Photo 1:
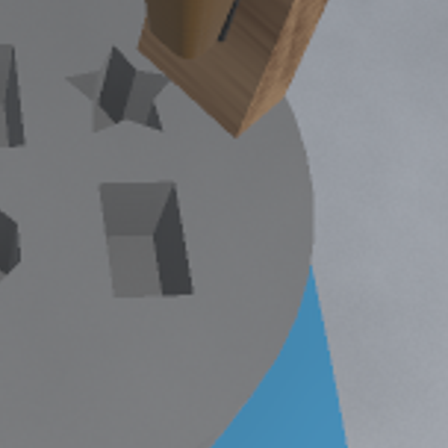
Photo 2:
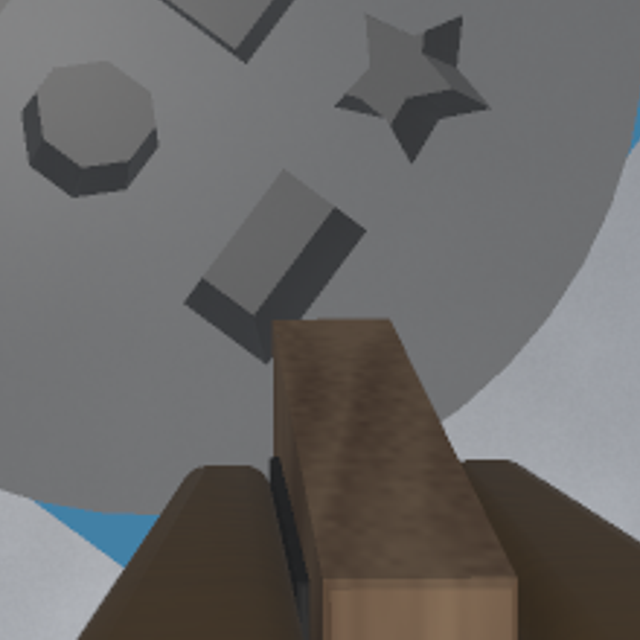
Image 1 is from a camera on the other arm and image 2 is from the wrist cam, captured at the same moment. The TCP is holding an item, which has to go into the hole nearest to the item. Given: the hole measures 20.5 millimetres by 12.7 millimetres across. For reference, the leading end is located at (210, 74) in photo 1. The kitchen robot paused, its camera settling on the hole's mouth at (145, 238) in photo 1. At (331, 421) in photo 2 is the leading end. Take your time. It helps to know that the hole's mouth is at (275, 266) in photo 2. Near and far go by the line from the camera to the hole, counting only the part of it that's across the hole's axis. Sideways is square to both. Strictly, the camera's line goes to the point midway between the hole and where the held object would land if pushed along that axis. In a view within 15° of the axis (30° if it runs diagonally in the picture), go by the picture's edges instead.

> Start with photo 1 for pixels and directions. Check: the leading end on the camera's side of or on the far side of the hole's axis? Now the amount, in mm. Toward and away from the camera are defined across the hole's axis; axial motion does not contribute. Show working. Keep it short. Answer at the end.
Photo 1: leading end at (210, 74), hole at (145, 238)
Photo 2: leading end at (331, 421), hole at (275, 266)
Let g be the gap along the axis, d the offset away from photo 1's camera, and s the offset to the right in photo 1
s ≈ 0.2 mm
In photo 1 it looks 22.5 mm out along the axis: 0.51 g + 0.86 d = 22.5
In photo 2 it looks 0.0 mm across the axis (right is positive): 0.99 d + 0.1 s = 0.0
Solving: g = 44.2 mm, d = 0.0 mm
Answer: 0.0 mm
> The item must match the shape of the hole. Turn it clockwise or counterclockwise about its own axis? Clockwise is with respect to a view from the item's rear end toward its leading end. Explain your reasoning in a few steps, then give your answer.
Across its leading end, its midline runs from (161, 31) to (259, 119)
Matched to the hole, that would run from (198, 20) to (221, 132)
So it's rolled about 38° counterclockwise
Answer: clockwise
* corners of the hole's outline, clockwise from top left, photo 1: (98, 183), (174, 181), (193, 294), (113, 298)
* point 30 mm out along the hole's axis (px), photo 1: (186, 133)
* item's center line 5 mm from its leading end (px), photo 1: (218, 52)
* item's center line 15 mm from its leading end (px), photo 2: (357, 515)
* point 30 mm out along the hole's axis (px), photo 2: (308, 358)
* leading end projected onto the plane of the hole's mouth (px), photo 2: (275, 268)
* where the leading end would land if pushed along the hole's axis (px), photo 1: (146, 238)
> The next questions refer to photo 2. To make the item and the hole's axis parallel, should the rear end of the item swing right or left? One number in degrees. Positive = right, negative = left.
+2
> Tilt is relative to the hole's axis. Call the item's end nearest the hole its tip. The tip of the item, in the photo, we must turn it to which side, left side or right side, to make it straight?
left
